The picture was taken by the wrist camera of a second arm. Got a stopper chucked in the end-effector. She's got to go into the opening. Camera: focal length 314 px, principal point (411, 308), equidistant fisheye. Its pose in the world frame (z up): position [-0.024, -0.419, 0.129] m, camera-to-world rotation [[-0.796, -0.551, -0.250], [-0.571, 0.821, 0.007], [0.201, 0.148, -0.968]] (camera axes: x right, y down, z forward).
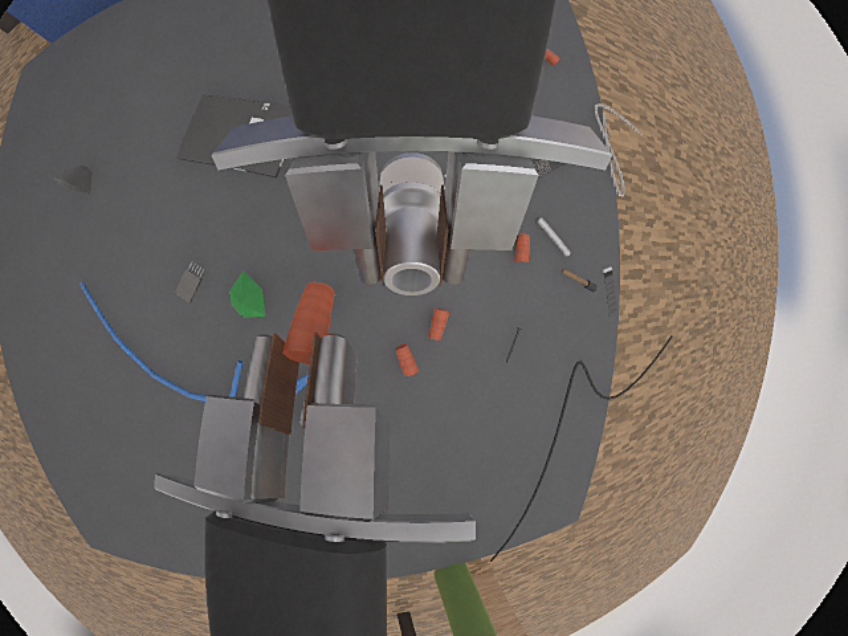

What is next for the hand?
Swing the stopper's back end 6° to the right and 3° toward the viewer, pivoting on its leading end. Move the stopper 31.9 mm to the right and 10.0 mm toward the viewer. Then push it straight in.

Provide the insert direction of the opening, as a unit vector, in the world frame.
[0.35, -0.71, -0.62]

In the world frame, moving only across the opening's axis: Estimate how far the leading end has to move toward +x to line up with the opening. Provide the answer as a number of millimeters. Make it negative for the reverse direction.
-24.4

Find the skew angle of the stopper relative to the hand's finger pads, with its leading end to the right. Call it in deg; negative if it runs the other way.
6

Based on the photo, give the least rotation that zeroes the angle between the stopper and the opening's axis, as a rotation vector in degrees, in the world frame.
[5, -1, 4]

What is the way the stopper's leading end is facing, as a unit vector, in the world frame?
[0.28, -0.78, -0.56]

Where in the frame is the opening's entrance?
(411, 280)

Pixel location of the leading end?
(320, 289)

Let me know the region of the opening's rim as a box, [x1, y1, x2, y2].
[391, 268, 431, 291]

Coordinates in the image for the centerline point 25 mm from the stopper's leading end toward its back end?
(303, 354)

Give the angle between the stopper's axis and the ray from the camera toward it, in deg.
62°

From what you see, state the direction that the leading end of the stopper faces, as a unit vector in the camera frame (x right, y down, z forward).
[0.11, -0.88, 0.47]

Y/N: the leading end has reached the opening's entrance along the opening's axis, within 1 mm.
yes

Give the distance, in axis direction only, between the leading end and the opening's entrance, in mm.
0.8 mm

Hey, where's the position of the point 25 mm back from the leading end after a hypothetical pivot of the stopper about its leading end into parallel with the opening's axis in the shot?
(309, 354)

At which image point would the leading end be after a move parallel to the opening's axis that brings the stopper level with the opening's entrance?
(320, 288)

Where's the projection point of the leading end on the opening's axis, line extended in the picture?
(411, 282)

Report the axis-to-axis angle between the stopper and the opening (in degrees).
7°
